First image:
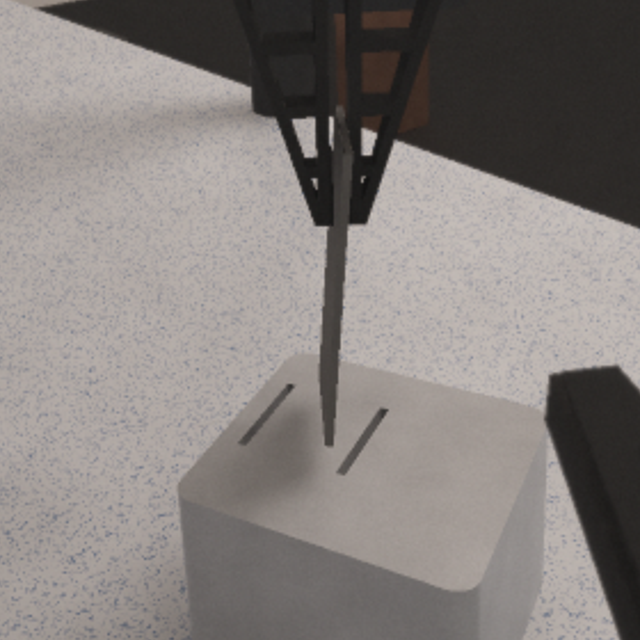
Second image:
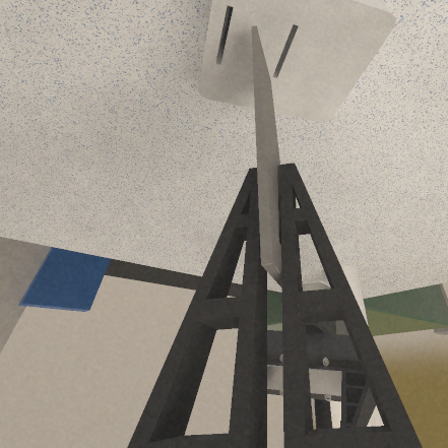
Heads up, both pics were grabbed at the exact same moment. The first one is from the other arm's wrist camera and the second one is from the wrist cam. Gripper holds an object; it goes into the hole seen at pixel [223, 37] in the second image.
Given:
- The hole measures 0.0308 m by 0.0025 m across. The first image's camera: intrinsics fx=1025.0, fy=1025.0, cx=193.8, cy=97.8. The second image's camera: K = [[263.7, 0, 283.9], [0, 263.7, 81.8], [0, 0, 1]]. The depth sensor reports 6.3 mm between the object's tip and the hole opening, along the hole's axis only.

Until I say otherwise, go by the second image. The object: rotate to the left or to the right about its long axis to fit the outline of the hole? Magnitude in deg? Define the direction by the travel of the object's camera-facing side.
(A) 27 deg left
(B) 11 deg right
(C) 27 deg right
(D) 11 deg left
C

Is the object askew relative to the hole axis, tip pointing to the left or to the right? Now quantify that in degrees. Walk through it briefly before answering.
Tip at [262, 55]
50 mm back along its center line: [270, 156]
If it were straight, that would be at [254, 155]
The difference has a component of 15.7 px to the right
At about 3.35 px/mm, that's 15.7 / 3.35 = 4.7 mm
Its back end leans asin(4.7 / 50) = 5° that way, so its tip points to the left
Final answer: 5 deg left

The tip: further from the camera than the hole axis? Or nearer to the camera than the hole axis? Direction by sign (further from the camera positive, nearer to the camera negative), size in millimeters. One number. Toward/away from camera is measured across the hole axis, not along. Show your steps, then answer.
The second image: tip at [262, 55], hole at [223, 37]
The first image: tip at [325, 409], hole at [267, 413]
Let g be the gap along the axis, d the offset away from the second image's camera, and s the offset to the right in the second image
s ≈ 17.6 mm
In the second image it looks 2.6 mm out along the axis: 0.55 g + 0.83 d - 0.11 s = 2.6
In the first image it looks 0.3 mm out along the axis: 0.82 g - 0.52 d - 0.24 s = 0.3
Solving: g = 6.3 mm, d = 1.3 mm
Final answer: 1.3
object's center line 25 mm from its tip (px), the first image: [330, 328]
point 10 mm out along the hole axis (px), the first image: [265, 381]
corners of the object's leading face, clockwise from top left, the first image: [318, 375], [326, 375], [333, 447], [324, 446]
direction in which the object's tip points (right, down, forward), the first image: [-0.01, 0.94, 0.34]
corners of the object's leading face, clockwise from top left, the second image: [251, 26], [256, 25], [270, 80], [266, 81]
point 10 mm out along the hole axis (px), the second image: [220, 50]
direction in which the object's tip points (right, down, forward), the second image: [-0.11, -0.67, 0.73]
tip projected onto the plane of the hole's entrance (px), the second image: [262, 47]
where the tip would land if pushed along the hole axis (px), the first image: [326, 429]

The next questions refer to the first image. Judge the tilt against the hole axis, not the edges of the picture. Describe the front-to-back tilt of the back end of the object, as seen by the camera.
Leaning toward the camera

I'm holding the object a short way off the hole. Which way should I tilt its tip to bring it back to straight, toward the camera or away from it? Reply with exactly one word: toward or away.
toward

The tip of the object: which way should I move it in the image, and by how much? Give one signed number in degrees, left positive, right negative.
-5°

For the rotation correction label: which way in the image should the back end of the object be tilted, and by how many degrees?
Left, 5°
